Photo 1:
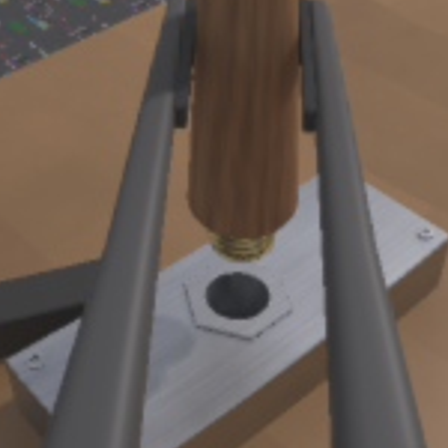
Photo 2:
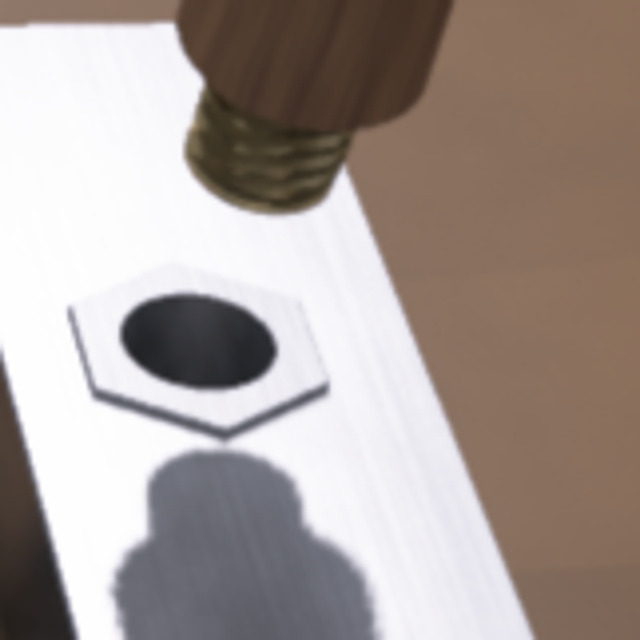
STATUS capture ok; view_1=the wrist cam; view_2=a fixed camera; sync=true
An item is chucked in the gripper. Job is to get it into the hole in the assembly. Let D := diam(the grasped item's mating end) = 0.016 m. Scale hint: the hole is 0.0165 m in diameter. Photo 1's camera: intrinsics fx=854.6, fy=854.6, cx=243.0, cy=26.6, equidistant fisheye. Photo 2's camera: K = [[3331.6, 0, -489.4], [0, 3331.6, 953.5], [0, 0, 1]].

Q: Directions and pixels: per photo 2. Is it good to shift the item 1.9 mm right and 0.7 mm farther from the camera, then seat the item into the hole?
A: No. That move goes the wrong way. Tilt the item's top 6° left and 4° farther from the camera, pivoting on its lower end. Move the item 1.9 mm left and 0.7 mm farther from the camera. Then guide it straight in.
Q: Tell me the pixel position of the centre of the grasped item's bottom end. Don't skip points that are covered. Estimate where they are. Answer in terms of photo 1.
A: [241, 238]
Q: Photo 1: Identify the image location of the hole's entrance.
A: [237, 295]
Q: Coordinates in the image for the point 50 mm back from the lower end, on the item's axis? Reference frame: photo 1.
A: [246, 75]
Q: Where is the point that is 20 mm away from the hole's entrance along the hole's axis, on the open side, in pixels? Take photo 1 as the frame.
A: [240, 239]
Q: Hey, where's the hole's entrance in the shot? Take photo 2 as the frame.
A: [198, 341]
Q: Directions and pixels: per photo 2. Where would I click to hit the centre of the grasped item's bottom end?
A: [257, 166]
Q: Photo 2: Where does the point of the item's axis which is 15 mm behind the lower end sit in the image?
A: [302, 44]
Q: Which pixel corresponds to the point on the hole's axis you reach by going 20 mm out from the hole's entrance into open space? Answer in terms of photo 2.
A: [234, 180]
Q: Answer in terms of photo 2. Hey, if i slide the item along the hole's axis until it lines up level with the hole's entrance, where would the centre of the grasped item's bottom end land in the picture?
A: [215, 348]
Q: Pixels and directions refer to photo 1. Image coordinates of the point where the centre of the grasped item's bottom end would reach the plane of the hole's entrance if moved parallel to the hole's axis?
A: [238, 301]
